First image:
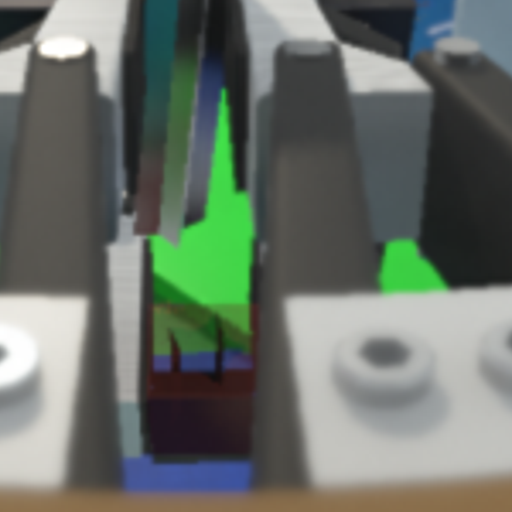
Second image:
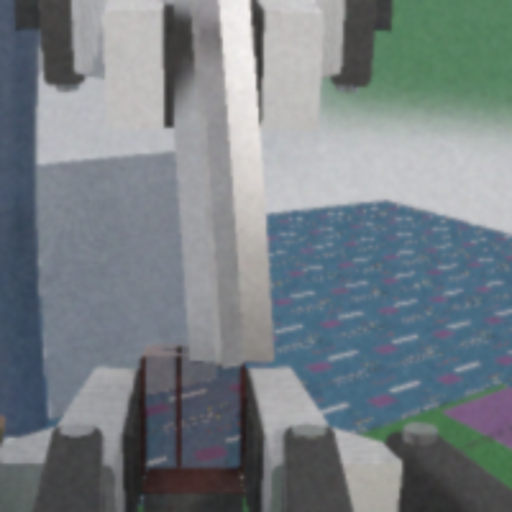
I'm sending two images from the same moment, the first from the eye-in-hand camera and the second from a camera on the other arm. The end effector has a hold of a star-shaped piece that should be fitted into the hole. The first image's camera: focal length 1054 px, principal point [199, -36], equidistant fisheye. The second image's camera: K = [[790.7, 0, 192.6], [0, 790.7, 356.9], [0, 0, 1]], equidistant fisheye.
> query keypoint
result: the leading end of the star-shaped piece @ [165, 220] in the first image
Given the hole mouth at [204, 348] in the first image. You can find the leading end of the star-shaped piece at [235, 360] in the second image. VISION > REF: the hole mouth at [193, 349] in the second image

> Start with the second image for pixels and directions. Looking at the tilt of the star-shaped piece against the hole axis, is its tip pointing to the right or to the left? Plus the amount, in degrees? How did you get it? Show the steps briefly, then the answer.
Tip at [235, 360]
30 mm back along its center line: [221, 147]
If it were straight, that would be at [235, 148]
The difference has a component of 14.7 px to the left
At about 7.18 px/mm, that's 14.7 / 7.18 = 2.0 mm
Its rear end leans asin(2.0 / 30) = 4° that way, so its tip points to the right
Answer: right, 4°
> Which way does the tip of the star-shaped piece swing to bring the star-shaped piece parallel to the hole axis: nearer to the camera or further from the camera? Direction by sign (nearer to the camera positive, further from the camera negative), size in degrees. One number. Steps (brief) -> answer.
If it were straight, the star-shaped piece would be seen about 82° from end-on
It's seen about 80° from end-on
Its rear end leans 82 - 80 = 2° nearer to the camera, so its tip points further from the camera
Answer: 2
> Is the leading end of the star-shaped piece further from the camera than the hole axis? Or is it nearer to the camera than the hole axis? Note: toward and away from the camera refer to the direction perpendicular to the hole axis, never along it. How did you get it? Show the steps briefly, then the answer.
The second image: tip at [235, 360], hole at [193, 349]
The first image: tip at [165, 220], hole at [204, 348]
Let g be the gap along the axis, d the offset away from the second image's camera, and s the offset to the right in the second image
s ≈ 6.6 mm
In the second image it looks -1.6 mm out along the axis: 0.99 g + 0.12 d = -1.6
In the first image it looks 20.8 mm out along the axis: 0.48 g - 0.88 d - 0.01 s = 20.8
Solving: g = 1.2 mm, d = -23.1 mm
Answer: nearer
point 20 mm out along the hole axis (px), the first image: [206, 278]
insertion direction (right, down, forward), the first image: [-0.01, 0.76, 0.65]
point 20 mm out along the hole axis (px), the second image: [193, 232]
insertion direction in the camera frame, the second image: [0.00, 0.99, 0.13]
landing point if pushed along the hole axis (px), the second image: [235, 369]
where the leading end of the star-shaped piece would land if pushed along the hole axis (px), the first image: [166, 224]
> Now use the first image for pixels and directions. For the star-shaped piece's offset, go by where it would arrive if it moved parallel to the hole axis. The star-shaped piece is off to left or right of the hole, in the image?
Left
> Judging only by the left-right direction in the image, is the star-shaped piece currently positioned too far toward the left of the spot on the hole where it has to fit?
Yes
